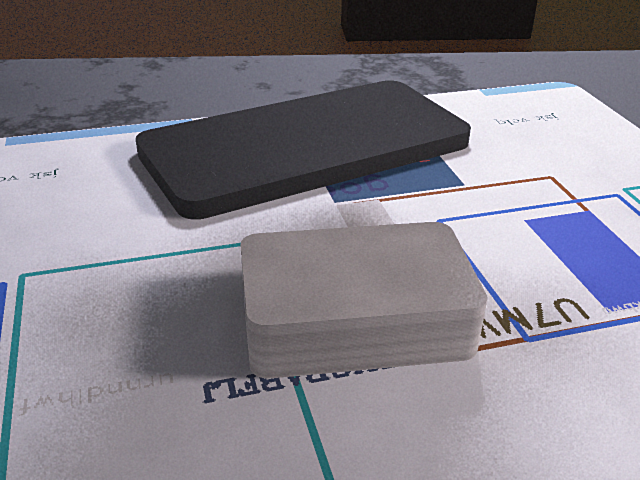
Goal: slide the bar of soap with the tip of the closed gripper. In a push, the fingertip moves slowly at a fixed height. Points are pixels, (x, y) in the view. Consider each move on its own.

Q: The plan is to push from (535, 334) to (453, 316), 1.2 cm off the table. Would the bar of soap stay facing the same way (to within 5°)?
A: Yes

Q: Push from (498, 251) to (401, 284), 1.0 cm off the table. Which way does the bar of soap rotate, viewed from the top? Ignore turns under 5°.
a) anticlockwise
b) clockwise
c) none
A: c

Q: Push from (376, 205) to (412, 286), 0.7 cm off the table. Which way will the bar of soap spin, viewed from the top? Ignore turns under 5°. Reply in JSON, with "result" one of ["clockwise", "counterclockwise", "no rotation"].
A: {"result": "clockwise"}

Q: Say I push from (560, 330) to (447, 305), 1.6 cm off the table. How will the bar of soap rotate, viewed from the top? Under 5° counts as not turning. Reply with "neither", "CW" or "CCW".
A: neither

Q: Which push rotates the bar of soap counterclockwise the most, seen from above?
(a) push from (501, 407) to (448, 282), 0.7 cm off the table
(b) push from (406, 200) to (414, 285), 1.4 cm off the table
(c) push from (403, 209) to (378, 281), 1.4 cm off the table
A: (a)
